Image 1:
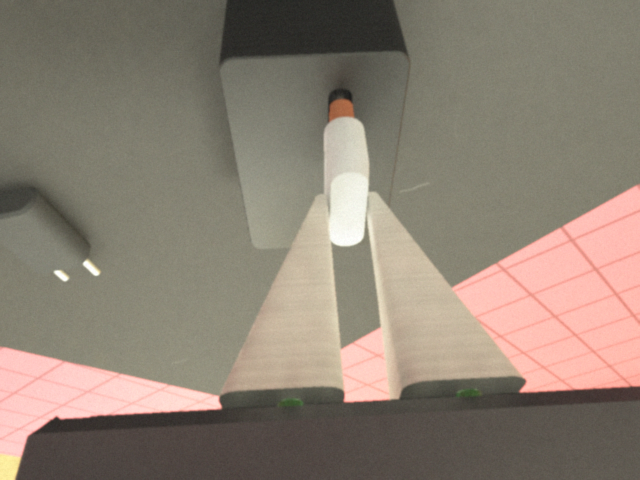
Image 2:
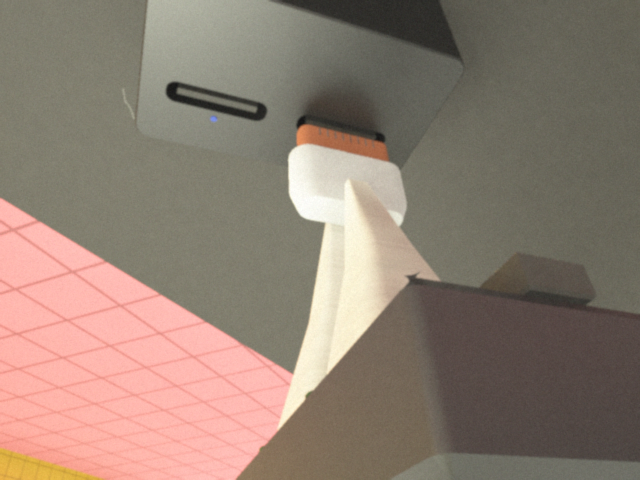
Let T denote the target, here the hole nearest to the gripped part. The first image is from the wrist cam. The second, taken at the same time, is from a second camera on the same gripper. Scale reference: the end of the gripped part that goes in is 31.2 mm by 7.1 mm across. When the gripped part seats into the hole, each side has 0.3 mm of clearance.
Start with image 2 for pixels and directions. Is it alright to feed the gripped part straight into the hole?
Yes. It's lined up and straight, so push it straight in.
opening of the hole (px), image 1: [339, 128]
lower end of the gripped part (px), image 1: [340, 138]
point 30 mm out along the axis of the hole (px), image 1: [346, 194]
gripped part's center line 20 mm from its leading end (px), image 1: [344, 181]
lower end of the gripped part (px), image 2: [342, 141]
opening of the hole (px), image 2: [341, 132]
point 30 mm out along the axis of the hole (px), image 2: [349, 198]
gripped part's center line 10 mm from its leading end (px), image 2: [344, 162]
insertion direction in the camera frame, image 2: [-0.05, -0.79, 0.61]
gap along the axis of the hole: 5 mm
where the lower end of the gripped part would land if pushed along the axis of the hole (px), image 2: [341, 132]
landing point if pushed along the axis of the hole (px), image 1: [339, 129]
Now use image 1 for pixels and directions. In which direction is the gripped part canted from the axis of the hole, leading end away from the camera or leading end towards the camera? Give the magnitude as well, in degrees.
0°
